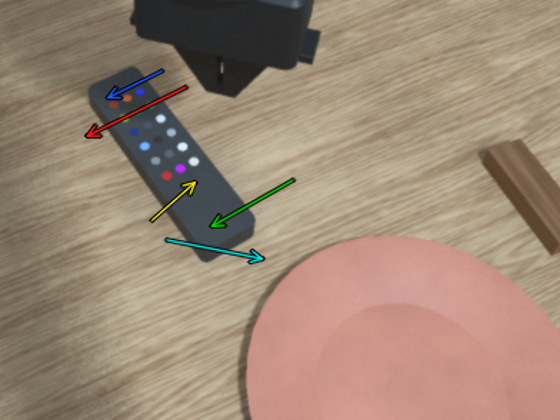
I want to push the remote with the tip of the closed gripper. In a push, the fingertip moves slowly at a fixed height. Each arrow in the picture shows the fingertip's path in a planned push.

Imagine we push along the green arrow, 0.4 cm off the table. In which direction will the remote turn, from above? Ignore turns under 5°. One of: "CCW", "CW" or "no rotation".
CW
